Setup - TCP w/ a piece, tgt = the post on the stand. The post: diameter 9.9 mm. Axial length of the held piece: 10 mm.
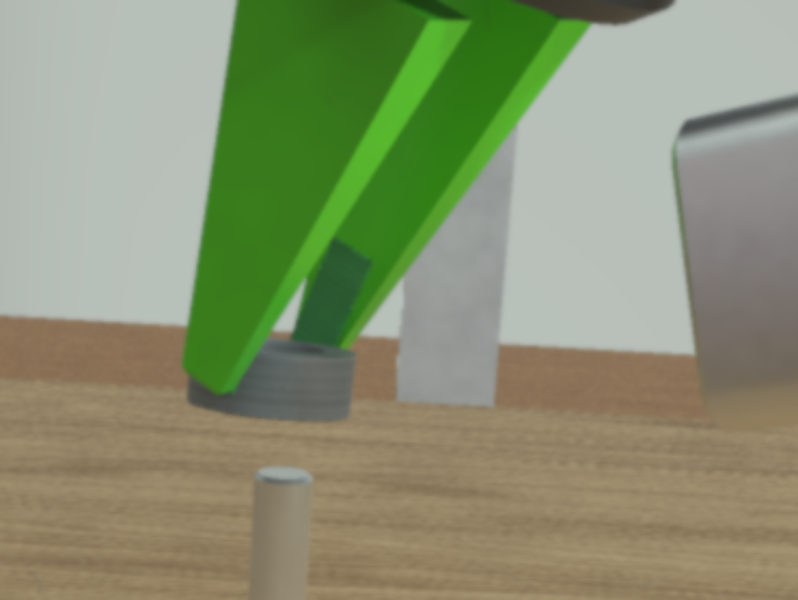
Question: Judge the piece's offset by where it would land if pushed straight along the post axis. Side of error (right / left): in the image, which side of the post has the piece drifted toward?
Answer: Left

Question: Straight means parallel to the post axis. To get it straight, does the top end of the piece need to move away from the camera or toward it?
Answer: Toward

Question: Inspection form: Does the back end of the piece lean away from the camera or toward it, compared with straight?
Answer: The back end leans 4.8° away from the camera.

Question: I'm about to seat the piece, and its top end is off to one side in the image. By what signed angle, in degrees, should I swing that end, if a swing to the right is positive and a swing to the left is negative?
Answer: -2.6°

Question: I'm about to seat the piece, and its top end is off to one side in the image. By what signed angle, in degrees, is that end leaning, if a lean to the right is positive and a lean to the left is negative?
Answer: 2.6°

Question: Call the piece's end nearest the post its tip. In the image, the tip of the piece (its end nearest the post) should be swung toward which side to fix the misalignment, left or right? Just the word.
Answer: right
